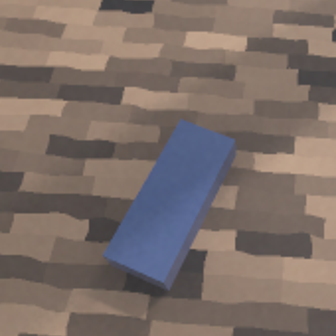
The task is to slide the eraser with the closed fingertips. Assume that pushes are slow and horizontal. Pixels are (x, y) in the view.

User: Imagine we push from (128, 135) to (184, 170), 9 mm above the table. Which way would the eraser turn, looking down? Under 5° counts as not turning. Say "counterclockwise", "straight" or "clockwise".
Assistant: clockwise

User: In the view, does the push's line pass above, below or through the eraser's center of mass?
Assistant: Above it

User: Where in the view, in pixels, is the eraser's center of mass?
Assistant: (175, 200)

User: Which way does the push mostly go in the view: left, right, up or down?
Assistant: right
